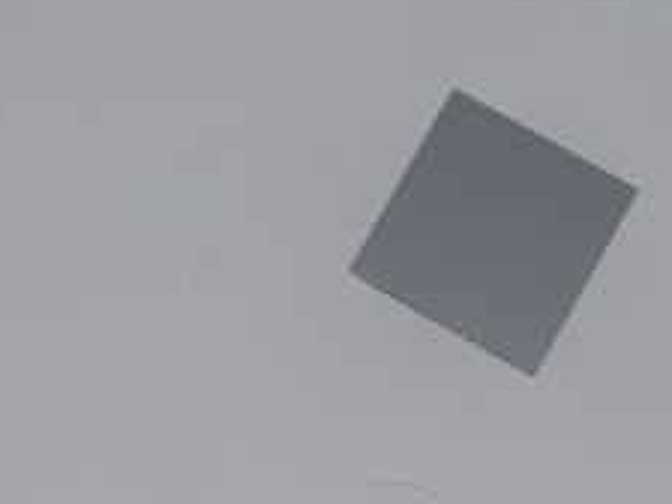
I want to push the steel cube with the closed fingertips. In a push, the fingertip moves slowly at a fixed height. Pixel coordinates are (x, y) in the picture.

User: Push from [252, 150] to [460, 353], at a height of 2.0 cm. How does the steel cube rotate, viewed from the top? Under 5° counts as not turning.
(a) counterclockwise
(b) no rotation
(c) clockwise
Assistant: a
